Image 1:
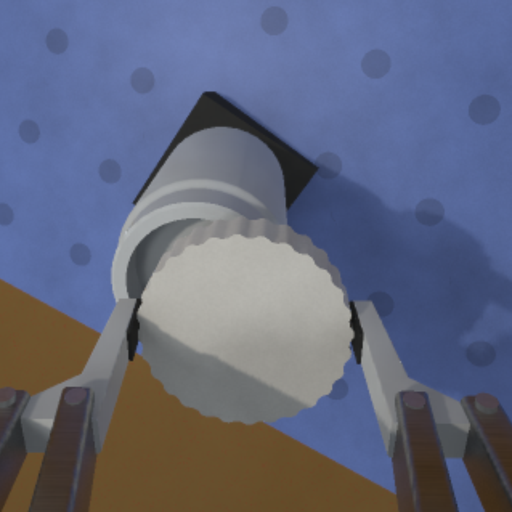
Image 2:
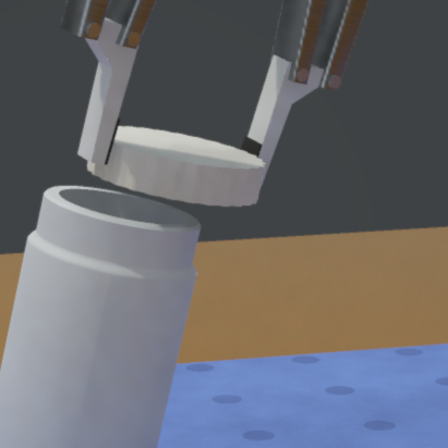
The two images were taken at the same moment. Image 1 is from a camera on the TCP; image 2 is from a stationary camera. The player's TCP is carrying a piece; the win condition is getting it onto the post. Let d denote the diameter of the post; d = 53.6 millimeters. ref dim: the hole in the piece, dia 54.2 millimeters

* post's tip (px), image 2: (123, 206)
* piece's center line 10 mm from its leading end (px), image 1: (244, 329)
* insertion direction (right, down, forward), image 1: [0.05, -0.31, 0.95]
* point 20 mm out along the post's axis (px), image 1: (187, 319)
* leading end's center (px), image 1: (246, 310)
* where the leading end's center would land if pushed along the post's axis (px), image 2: (165, 211)
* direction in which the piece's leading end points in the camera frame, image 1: [0.08, -0.31, 0.95]
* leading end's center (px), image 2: (172, 183)
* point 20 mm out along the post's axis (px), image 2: (135, 148)
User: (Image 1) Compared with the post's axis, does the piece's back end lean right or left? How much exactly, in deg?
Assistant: left, 2 degrees
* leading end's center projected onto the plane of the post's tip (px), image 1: (247, 294)
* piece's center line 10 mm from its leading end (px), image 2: (178, 154)
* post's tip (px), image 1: (196, 285)
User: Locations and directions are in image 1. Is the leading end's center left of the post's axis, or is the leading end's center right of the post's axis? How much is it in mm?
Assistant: right, 16.0 mm
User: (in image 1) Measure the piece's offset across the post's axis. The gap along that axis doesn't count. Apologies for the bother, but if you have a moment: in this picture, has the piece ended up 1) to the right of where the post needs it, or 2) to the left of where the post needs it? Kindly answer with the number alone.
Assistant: 1
